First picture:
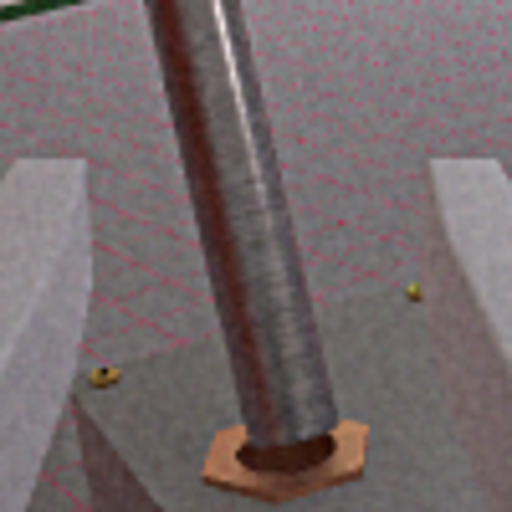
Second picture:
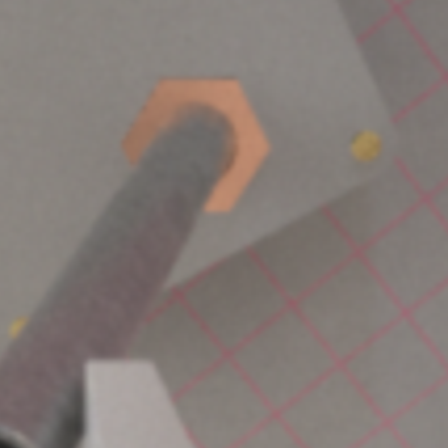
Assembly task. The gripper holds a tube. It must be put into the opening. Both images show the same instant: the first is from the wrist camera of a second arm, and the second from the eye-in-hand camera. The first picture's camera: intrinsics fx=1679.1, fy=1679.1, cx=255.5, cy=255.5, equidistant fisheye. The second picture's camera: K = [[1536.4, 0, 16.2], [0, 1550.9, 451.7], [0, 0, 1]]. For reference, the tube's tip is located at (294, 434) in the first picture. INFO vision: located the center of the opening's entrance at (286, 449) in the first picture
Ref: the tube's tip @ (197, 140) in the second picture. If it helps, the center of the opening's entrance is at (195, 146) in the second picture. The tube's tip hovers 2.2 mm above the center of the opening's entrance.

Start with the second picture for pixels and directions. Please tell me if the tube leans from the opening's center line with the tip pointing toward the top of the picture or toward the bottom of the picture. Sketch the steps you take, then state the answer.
Tip at (197, 140)
50 mm back along its center line: (129, 252)
If it were straight, that would be at (241, 198)
The difference has a component of 58.0 px toward the bottom of the picture
At about 7.48 px/mm, that's 58.0 / 7.48 = 7.8 mm
Its back end leans asin(7.8 / 50) = 9° that way, so its tip points toward the top of the picture
Final answer: up

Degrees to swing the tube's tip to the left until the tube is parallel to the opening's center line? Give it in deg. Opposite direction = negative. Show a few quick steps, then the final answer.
Tip at (197, 140)
50 mm back along its center line: (129, 252)
If it were straight, that would be at (241, 198)
The difference has a component of 107.7 px to the left
At about 7.47 px/mm, that's 107.7 / 7.47 = 14.4 mm
Its back end leans asin(14.4 / 50) = 17° that way, so its tip points to the right
Final answer: +17

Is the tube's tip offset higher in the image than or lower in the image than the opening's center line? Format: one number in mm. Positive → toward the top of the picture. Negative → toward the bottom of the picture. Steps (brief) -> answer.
Tip at (197, 140), opening at (195, 146)
Gap along the axis ≈ 2.2 mm
Pushed straight in, it lands at (195, 138)
Its miss has a component of 8.2 px toward the top of the picture
Scale that way ≈ 6.21 px/mm
Offset = 8.2 / 6.21 = 1.3 mm
Final answer: +1.3
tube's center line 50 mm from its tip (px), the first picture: (207, 68)
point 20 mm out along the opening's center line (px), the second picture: (210, 167)
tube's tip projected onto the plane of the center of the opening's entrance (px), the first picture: (296, 449)

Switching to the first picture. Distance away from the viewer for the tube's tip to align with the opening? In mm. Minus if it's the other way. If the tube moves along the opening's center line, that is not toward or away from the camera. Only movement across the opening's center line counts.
+0.2
